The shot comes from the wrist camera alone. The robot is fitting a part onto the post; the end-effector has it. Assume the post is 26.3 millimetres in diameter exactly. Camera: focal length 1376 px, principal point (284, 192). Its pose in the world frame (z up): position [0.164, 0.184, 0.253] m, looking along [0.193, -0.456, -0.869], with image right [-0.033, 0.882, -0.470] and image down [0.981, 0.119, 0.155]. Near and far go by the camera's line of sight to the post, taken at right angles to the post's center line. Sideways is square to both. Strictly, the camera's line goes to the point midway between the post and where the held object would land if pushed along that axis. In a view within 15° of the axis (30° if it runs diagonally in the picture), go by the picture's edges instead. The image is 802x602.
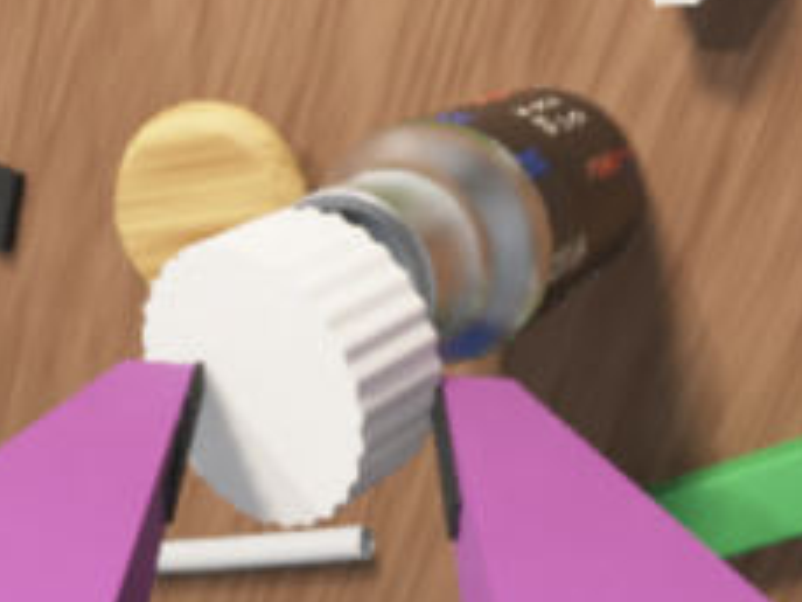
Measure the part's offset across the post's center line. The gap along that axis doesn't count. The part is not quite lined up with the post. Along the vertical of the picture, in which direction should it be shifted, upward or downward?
Upward
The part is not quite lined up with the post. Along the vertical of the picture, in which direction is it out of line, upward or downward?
Downward
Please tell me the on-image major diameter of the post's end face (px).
186 px
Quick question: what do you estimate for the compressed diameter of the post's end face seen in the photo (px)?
162 px
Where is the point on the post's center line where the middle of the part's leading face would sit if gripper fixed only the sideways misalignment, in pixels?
(257, 328)
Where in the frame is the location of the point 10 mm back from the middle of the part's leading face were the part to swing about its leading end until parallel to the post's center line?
(287, 366)
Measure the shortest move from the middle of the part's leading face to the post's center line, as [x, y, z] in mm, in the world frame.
[-0.2, -9.4, 0.0]
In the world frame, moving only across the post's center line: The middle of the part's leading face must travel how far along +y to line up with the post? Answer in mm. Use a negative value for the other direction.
-9.4
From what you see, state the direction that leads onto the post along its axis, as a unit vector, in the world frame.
[0.00, 0.00, -1.00]
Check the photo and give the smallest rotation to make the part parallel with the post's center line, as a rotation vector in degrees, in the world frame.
[-14, -9, 0]
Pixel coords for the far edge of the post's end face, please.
(274, 323)
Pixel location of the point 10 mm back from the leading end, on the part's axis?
(269, 374)
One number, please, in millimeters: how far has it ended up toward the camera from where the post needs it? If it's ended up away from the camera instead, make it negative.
+7.7 mm
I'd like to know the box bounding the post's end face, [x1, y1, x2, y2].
[262, 194, 429, 376]
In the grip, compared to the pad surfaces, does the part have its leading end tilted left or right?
right
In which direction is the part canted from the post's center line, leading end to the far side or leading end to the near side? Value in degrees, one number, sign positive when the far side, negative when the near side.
-16.3
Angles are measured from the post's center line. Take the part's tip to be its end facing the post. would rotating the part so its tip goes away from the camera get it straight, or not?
yes
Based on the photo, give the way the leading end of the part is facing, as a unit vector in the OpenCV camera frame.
[0.67, -0.27, 0.70]
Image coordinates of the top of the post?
(343, 285)
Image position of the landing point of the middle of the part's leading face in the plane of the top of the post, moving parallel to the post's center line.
(407, 298)
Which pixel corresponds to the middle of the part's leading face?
(327, 343)
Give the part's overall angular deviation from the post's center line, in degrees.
16.3 degrees
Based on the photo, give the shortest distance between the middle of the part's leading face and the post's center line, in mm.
9.4 mm
